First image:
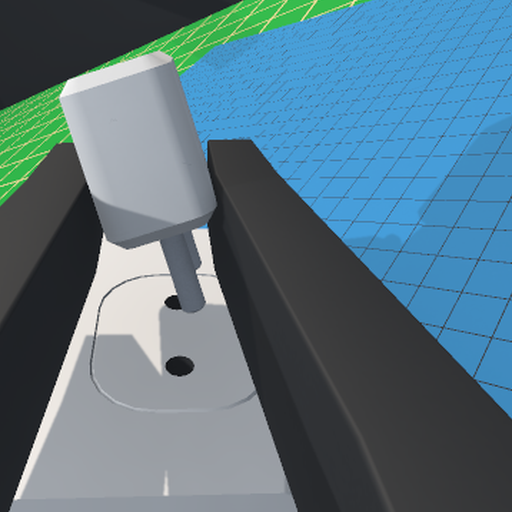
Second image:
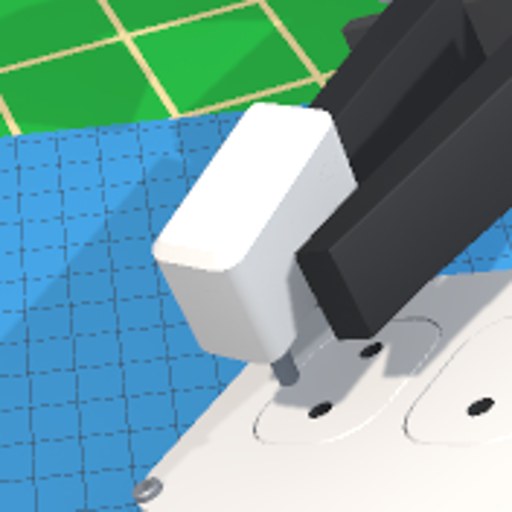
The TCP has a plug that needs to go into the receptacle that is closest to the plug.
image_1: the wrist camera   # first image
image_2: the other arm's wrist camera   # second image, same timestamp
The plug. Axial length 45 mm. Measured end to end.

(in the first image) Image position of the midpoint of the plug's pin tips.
(193, 286)
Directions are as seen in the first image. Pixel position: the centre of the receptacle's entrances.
(178, 331)
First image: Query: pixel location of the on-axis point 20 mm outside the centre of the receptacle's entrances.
(176, 238)
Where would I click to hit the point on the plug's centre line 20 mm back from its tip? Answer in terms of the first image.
(161, 188)
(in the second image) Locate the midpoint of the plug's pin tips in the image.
(312, 342)
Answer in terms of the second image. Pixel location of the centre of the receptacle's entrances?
(346, 379)
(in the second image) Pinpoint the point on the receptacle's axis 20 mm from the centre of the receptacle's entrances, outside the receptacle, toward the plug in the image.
(302, 296)
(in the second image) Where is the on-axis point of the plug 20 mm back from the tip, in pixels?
(281, 272)
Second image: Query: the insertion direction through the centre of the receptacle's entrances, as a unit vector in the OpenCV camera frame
[0.46, 0.78, 0.44]
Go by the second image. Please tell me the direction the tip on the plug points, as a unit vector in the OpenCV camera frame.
[0.34, 0.61, 0.72]
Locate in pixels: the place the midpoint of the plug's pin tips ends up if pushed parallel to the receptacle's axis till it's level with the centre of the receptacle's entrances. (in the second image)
(333, 381)
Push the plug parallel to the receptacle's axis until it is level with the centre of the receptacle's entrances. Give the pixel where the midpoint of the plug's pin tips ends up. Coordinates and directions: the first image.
(193, 329)
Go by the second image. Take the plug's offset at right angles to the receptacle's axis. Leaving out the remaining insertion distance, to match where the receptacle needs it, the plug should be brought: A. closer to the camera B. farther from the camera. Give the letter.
A
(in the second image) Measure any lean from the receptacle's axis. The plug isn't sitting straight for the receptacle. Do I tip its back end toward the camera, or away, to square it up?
Away
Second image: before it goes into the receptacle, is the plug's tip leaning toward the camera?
no
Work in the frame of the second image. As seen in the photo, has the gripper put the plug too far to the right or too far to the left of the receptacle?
It has put it too far to the left.
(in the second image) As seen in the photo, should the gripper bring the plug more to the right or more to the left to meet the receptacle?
It should bring it more to the right.
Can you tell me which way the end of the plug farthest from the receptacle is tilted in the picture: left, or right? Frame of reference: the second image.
Right
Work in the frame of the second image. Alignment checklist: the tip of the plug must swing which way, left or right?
right
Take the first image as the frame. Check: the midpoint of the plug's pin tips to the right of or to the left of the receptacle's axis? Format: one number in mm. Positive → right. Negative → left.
3
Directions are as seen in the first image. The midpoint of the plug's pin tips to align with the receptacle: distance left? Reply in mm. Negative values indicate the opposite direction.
3
